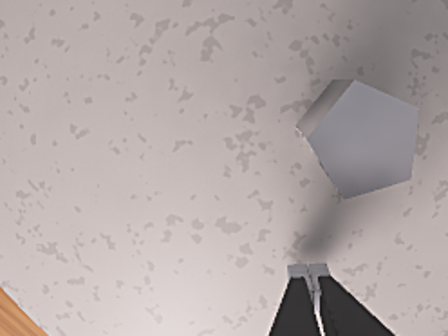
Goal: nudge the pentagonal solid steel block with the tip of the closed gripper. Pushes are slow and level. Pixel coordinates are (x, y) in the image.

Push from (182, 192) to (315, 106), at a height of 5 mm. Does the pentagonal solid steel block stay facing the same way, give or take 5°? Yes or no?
No
